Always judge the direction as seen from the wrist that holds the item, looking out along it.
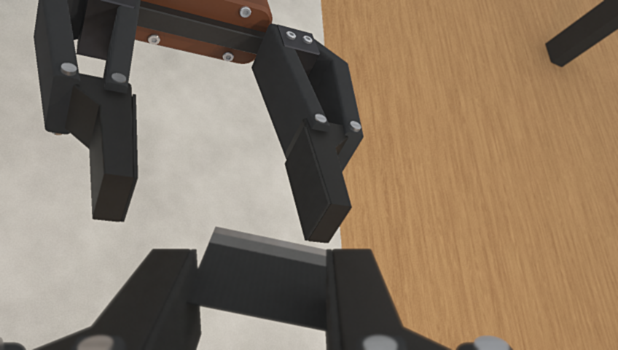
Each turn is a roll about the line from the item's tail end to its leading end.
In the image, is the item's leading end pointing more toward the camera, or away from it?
away
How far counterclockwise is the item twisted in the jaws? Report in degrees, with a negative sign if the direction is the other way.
-13
